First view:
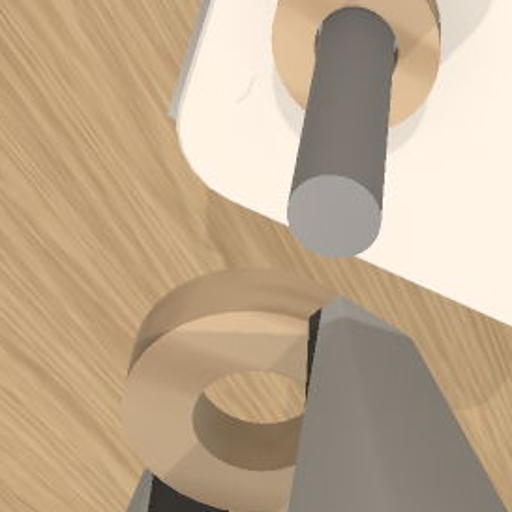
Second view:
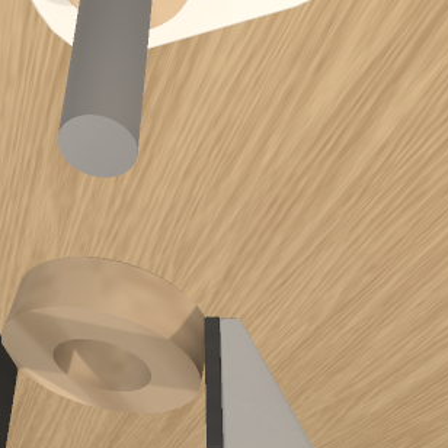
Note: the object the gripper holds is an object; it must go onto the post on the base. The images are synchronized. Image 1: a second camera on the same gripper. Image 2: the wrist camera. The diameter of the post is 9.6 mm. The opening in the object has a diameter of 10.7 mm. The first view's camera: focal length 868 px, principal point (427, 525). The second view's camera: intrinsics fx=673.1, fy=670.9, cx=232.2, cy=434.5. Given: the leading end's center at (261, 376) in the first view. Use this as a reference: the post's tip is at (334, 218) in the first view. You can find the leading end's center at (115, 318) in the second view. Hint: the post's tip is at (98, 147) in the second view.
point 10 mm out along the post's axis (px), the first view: (325, 279)
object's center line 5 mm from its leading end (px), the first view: (260, 413)
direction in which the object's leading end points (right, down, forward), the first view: [-0.10, -0.73, 0.67]
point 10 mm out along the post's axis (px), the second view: (90, 211)
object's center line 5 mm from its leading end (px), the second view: (105, 356)
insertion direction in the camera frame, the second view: [0.01, -0.91, 0.41]
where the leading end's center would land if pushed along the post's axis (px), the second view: (130, 166)
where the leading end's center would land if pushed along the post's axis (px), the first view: (290, 222)
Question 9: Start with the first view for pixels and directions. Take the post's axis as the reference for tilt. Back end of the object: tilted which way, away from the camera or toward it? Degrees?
Toward the camera, 7°
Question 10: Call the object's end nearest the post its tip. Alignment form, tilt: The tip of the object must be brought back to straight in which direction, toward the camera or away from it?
The tip must be brought back 7° toward the camera.
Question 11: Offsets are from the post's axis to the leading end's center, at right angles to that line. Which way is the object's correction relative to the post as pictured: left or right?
Right
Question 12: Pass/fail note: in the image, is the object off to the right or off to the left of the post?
Off to the left
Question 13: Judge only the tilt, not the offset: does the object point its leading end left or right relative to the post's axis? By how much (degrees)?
left, 5 degrees
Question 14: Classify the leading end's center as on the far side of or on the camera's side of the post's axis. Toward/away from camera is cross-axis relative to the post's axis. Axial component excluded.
far side
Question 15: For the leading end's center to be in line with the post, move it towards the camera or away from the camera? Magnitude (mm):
towards, 1.6 mm
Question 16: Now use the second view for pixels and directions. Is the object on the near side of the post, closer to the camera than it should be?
No
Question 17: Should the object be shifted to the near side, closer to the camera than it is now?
Yes
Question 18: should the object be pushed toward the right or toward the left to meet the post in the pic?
toward the left
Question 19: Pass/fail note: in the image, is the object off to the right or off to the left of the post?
Off to the right
